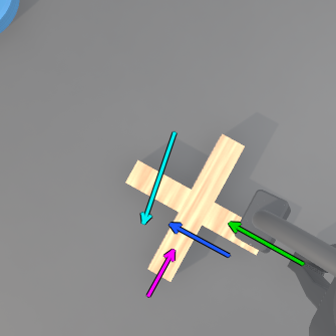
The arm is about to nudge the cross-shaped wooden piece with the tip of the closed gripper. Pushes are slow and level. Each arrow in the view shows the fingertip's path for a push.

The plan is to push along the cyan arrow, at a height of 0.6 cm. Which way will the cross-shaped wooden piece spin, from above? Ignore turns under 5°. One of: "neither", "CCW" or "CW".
CCW
